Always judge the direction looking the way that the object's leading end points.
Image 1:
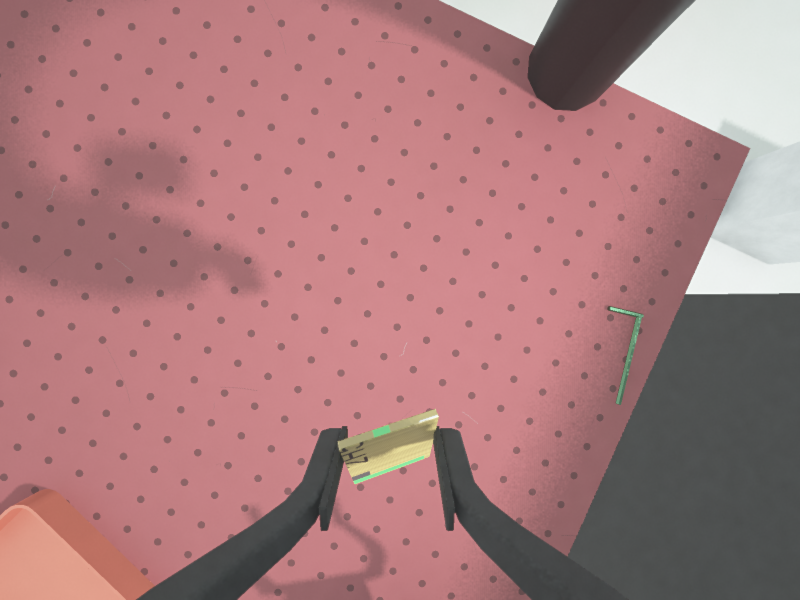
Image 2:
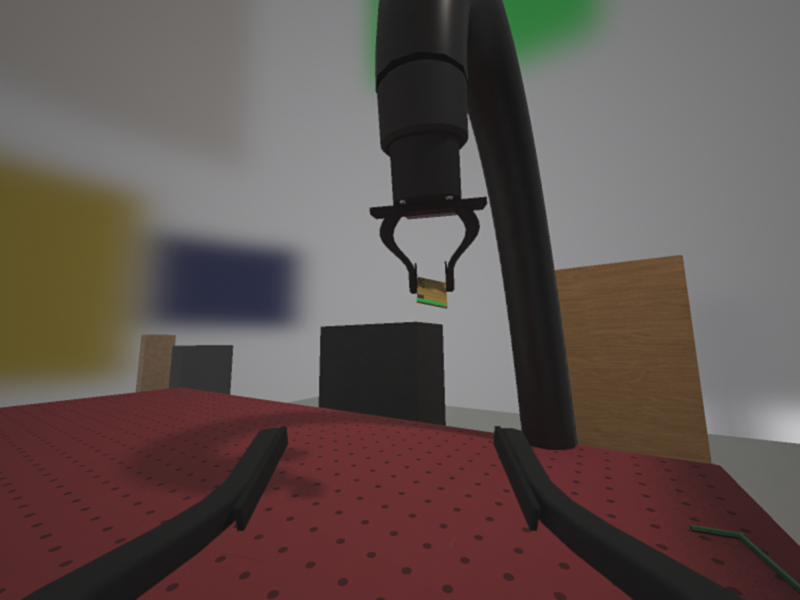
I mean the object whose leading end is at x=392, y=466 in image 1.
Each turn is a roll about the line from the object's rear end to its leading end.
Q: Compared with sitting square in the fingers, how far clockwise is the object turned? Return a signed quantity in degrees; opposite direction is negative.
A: -18
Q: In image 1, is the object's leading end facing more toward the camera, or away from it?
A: Away
